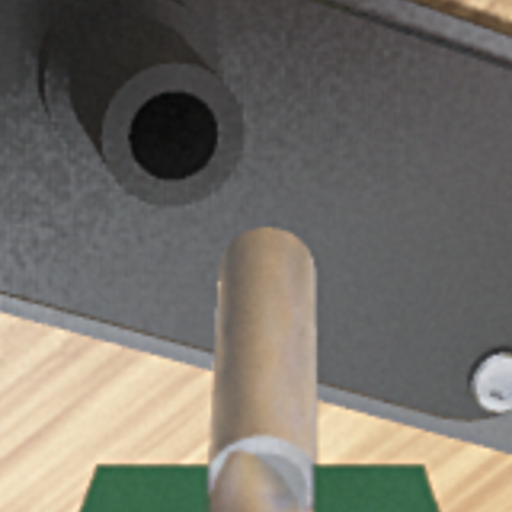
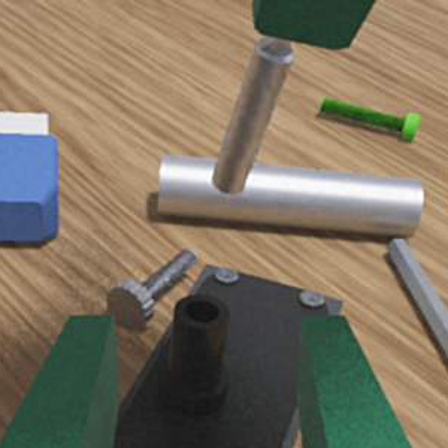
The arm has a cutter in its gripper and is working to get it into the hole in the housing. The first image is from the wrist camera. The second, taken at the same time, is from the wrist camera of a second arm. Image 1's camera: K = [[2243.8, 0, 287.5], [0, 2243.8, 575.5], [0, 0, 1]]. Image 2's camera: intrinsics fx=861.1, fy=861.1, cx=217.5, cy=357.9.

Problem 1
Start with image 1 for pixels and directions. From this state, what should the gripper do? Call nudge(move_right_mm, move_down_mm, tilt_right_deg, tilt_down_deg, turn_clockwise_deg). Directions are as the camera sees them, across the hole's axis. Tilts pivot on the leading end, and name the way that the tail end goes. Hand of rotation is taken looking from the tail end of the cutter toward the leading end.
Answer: nudge(-0.9, -1.8, 13, -8, 0)
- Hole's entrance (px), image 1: [173, 136]
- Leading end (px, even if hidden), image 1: [266, 267]
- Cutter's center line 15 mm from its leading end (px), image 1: [265, 372]
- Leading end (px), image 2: [227, 184]
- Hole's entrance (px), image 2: [201, 311]
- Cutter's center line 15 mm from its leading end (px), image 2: [250, 119]
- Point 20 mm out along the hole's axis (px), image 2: [212, 226]
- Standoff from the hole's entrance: 28.4 mm
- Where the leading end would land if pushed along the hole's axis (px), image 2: [210, 309]
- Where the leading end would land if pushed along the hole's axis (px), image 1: [185, 158]

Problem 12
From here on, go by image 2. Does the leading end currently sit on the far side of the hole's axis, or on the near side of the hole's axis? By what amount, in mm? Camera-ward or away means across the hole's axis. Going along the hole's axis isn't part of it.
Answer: 1.1 mm to the far side

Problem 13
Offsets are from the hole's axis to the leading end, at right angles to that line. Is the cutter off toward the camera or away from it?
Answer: away
